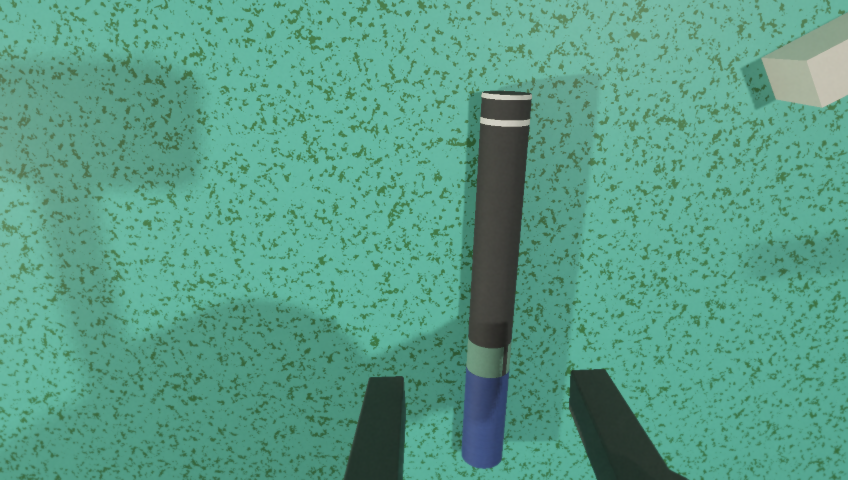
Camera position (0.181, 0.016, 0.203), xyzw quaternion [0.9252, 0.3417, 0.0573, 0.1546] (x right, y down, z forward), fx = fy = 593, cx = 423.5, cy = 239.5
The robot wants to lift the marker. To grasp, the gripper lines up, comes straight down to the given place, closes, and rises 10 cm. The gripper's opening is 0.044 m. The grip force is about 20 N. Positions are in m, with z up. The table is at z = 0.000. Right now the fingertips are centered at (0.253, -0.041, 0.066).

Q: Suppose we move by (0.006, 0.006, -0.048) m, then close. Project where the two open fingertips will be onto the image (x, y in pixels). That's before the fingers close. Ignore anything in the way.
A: (432, 314) and (560, 309)

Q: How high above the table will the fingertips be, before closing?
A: 0.018 m

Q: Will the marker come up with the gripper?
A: No
